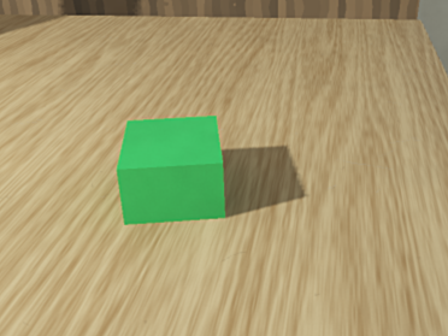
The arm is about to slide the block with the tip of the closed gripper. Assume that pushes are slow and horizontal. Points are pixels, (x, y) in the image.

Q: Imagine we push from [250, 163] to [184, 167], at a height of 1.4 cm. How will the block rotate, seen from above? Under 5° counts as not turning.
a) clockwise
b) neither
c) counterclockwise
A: b
